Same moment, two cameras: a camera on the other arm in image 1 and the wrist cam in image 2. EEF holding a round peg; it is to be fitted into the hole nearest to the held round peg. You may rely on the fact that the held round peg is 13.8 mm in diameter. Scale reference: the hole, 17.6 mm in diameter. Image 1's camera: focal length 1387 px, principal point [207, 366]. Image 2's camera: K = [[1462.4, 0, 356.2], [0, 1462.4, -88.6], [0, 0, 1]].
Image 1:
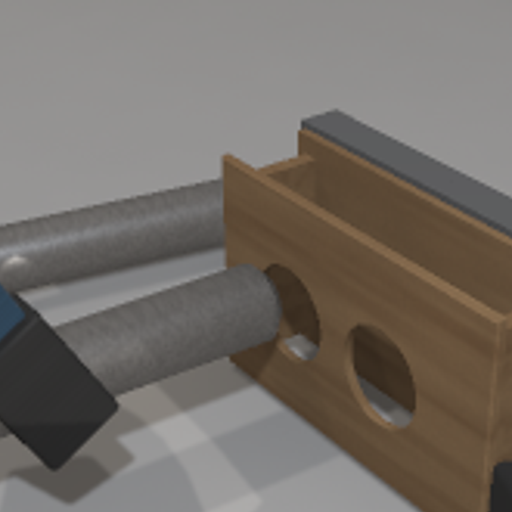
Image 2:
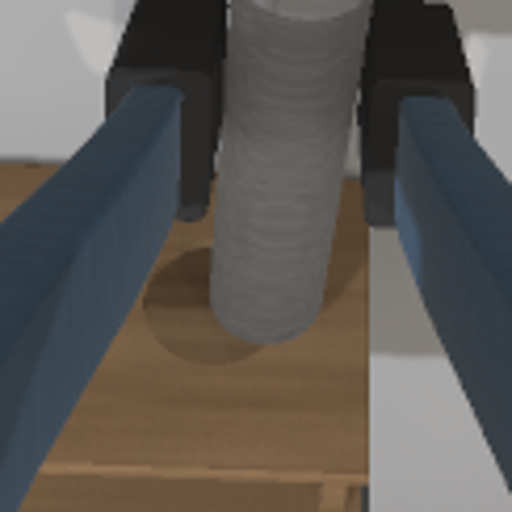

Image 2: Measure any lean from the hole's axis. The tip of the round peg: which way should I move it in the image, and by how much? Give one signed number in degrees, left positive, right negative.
-2°
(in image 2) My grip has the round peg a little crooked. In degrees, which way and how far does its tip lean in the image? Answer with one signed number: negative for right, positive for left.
2°
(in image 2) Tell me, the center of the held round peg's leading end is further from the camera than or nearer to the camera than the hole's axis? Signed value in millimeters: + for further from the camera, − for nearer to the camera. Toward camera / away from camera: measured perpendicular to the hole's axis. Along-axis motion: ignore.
-0.4
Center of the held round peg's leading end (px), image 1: [265, 298]
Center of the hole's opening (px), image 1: [288, 314]
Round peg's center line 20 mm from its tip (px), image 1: [163, 334]
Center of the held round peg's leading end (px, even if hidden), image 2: [265, 302]
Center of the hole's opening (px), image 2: [215, 300]
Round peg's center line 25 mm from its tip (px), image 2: [279, 182]
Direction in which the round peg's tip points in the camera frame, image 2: [-0.11, 0.72, 0.69]
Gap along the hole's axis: 0.3 mm
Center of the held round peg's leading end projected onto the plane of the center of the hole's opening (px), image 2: [265, 303]
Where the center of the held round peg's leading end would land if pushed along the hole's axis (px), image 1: [267, 298]
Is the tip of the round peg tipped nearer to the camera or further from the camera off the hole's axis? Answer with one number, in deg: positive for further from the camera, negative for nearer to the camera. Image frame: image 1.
-1
